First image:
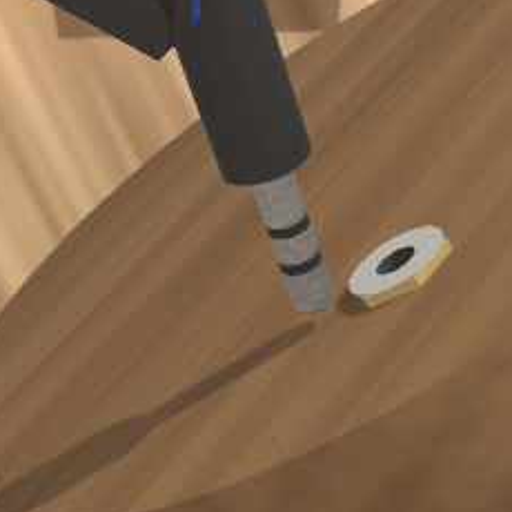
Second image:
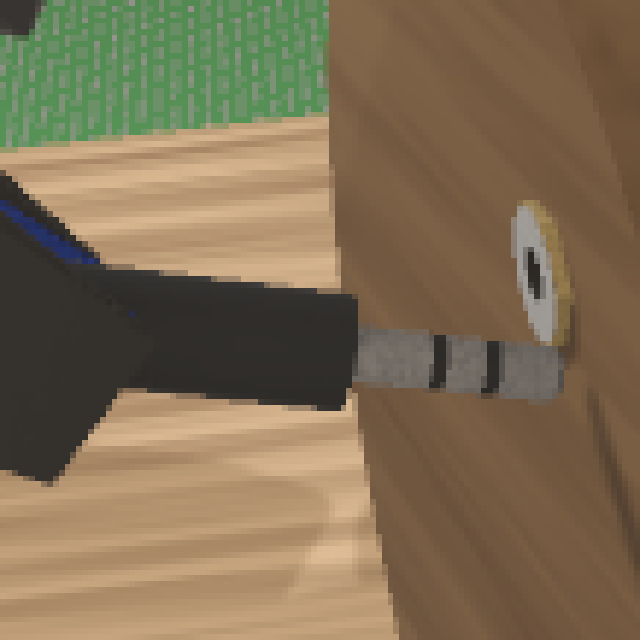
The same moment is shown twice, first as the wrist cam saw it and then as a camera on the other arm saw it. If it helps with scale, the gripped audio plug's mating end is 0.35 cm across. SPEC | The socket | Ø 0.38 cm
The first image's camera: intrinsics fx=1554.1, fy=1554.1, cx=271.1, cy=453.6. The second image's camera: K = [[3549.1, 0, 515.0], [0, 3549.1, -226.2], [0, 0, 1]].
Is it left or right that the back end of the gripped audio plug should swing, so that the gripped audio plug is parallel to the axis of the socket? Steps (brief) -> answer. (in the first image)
Leading end at [315, 304]
20 mm back along its center line: [242, 91]
If it were straight, that would be at [182, 107]
The difference has a component of 60.0 px right
At about 13.05 px/mm, that's 60.0 / 13.05 = 4.6 mm
Its back end leans asin(4.6 / 20) = 13° that way, so its leading end points left
Answer: Left
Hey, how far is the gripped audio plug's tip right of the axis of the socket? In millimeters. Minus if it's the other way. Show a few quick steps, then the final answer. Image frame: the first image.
Leading end at [315, 304], socket at [395, 260]
Gap along the axis ≈ 0.5 mm
Pushed straight in, it lands at [318, 309]
Its miss has a component of 91.1 px left
Scale that way ≈ 12.07 px/mm
Offset = 91.1 / 12.07 = 7.5 mm
Answer: -7.5
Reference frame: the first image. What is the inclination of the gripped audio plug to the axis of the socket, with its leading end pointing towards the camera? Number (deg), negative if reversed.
-10
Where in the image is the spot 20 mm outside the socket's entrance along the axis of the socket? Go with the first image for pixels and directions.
[267, 58]
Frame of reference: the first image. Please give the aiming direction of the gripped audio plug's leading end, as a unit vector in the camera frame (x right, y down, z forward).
[0.29, 0.75, 0.59]
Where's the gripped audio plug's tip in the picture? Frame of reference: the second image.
[559, 375]
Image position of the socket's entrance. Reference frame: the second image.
[534, 273]
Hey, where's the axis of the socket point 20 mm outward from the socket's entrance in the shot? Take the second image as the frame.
[234, 330]
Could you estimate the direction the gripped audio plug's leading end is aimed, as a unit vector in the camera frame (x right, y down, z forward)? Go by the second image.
[0.97, 0.14, 0.22]
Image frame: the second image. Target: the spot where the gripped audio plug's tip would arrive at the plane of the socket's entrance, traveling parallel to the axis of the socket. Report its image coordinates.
[567, 374]
